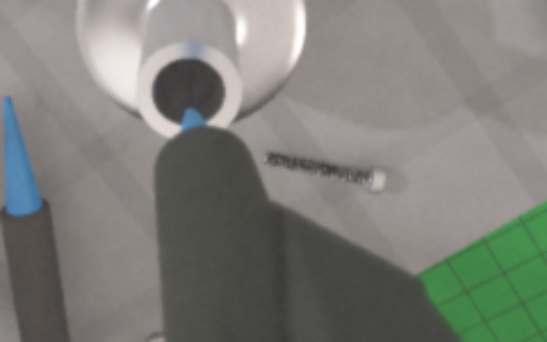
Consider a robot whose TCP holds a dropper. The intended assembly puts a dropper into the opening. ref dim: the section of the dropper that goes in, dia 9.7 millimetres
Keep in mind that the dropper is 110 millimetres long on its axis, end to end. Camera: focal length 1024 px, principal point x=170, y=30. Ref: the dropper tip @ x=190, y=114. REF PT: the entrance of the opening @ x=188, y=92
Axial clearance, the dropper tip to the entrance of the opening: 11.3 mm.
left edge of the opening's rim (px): x=151, y=91
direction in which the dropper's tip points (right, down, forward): [-0.04, -0.17, 0.99]
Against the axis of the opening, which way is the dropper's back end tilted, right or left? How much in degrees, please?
right, 4°
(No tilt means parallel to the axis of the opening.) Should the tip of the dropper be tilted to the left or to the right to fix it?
The tip should be tilted to the right.
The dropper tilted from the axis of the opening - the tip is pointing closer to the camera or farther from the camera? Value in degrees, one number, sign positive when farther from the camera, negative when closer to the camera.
10
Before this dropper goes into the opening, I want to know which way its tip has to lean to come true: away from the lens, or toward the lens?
Toward the lens
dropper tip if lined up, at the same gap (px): x=187, y=118
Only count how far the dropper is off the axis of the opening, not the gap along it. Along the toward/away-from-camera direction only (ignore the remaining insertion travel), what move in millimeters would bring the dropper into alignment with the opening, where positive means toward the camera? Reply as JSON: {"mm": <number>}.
{"mm": -0.8}
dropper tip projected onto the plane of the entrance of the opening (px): x=191, y=88
